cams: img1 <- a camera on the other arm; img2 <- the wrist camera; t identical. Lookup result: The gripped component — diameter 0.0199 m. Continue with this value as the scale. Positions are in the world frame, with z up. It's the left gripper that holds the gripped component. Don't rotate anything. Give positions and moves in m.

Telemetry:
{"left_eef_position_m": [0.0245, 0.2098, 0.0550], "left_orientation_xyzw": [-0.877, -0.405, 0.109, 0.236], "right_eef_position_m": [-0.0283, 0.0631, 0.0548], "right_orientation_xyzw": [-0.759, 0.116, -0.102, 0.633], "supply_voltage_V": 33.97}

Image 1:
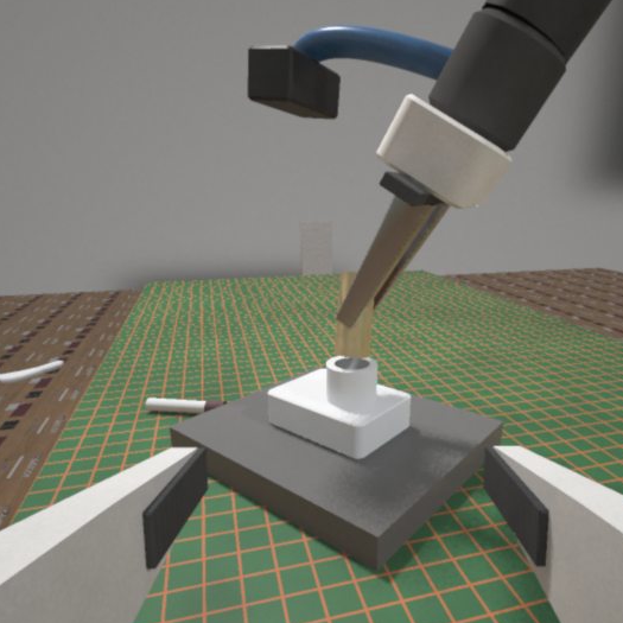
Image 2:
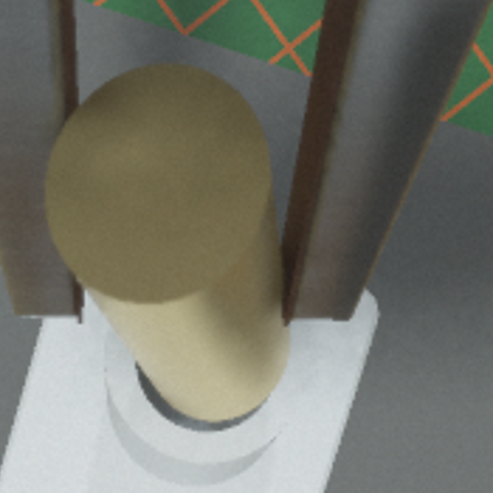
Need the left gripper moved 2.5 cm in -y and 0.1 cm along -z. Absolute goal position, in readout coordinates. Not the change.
[0.0245, 0.1848, 0.0540]
